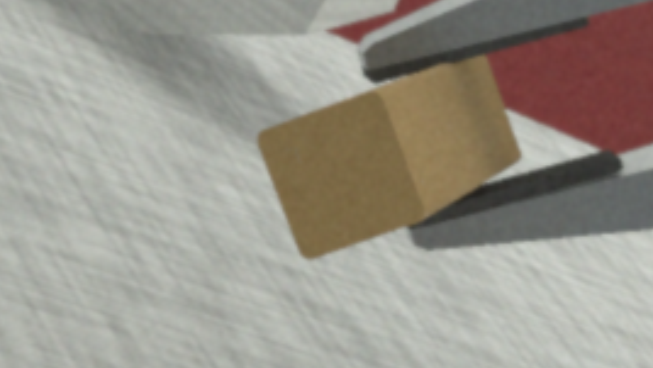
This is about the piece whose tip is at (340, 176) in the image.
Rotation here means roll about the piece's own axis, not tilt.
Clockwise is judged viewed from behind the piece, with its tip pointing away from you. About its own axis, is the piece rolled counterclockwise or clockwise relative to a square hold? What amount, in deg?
clockwise, 8°

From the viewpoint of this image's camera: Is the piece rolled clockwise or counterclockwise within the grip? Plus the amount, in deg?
counterclockwise, 8°

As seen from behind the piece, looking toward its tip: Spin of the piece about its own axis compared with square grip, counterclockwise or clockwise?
clockwise

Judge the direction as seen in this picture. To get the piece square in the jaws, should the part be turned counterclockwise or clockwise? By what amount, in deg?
clockwise, 8°
